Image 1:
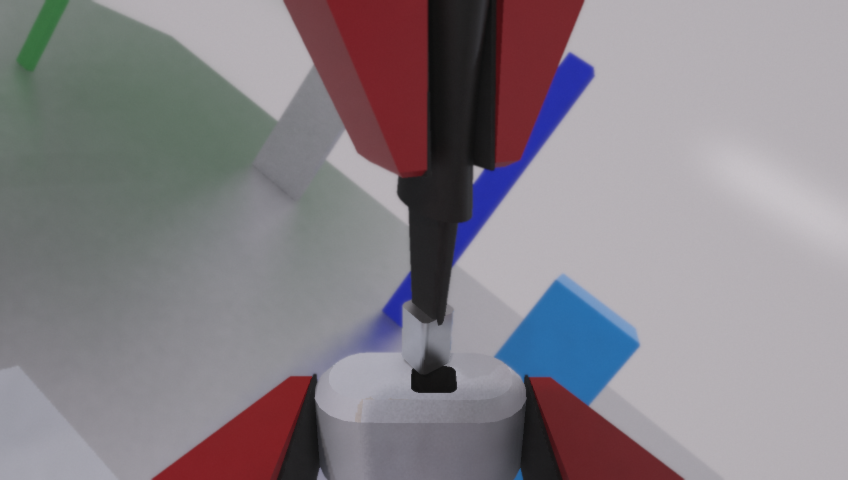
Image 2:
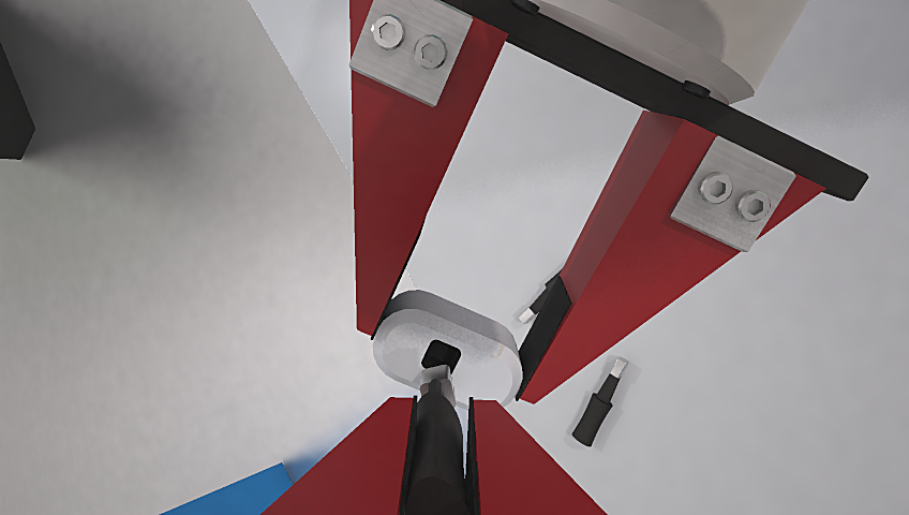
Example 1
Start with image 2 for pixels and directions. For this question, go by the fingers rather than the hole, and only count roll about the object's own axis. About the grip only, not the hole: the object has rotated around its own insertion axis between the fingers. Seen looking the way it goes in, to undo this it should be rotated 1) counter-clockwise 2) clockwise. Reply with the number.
2
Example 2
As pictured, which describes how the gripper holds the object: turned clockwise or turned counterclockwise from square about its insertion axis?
It's held turned counterclockwise from square.
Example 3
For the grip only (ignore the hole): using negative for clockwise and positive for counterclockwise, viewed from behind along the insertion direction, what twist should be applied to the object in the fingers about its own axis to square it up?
-15°
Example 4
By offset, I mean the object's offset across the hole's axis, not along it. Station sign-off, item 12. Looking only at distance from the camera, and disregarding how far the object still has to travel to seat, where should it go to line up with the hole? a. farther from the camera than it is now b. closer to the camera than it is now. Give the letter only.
b
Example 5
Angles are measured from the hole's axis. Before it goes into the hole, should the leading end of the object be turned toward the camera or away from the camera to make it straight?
toward
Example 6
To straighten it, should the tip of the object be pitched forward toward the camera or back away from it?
The tip should be pitched forward toward the camera.
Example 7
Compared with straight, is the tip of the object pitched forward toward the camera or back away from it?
The tip is pitched back away from the camera.
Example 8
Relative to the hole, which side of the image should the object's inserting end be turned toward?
Right
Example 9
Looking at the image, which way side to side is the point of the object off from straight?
Left
